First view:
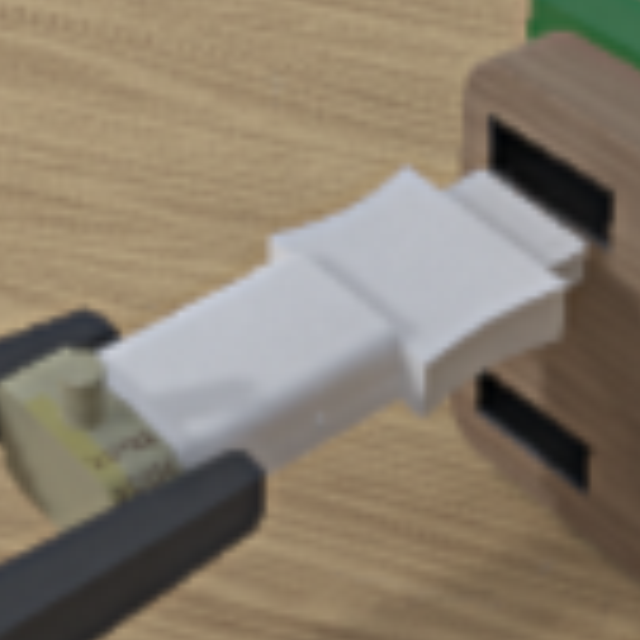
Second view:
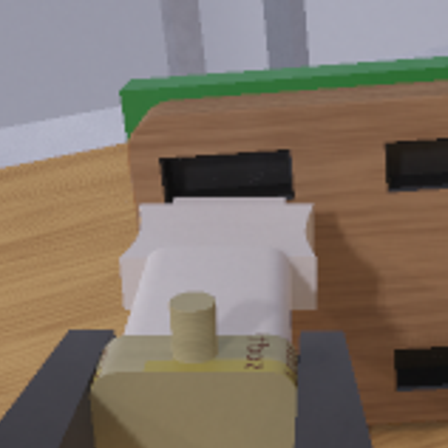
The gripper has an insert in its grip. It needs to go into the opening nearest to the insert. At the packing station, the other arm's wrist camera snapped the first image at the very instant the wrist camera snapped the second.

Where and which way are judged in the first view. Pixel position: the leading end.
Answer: (533, 222)
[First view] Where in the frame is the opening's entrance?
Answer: (548, 181)
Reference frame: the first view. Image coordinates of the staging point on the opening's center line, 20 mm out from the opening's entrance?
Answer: (430, 234)
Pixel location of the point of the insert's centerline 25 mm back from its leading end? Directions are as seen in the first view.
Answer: (387, 302)
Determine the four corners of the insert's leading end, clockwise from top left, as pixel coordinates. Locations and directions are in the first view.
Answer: (485, 171), (586, 243), (582, 274), (483, 202)
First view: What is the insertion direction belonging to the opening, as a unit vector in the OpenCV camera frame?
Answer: [0.78, -0.35, 0.51]
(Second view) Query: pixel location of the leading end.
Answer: (230, 210)
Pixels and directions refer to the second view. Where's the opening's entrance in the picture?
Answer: (227, 178)
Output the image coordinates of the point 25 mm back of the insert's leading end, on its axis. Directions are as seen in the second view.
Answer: (221, 265)
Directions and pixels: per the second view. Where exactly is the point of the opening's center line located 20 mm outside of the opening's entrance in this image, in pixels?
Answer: (216, 212)
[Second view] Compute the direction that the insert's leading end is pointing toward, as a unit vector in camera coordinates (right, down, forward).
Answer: [-0.01, -0.48, 0.88]
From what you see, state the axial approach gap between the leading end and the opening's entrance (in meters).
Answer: 0.0024 m
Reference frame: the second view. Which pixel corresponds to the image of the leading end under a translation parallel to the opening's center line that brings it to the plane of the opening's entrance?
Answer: (231, 206)
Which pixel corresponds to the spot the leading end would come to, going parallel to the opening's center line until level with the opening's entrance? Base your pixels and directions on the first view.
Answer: (547, 216)
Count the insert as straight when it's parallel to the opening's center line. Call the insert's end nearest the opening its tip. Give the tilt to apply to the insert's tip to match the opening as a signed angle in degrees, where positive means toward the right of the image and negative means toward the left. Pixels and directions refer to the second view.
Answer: +2.6°
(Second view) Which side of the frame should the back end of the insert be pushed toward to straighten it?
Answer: Left
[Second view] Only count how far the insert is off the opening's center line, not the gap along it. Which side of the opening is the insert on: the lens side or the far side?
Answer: the far side
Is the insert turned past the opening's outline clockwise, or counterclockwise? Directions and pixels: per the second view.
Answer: clockwise
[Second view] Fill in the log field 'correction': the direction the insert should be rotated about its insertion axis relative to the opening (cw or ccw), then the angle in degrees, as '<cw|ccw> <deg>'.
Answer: ccw 4.3
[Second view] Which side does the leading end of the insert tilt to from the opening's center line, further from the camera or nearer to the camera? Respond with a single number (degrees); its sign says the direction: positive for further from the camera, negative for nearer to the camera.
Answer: -2.7
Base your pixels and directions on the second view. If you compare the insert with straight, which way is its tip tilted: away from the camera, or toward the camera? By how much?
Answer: Toward the camera, 2.7 degrees
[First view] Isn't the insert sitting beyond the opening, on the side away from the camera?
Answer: Yes
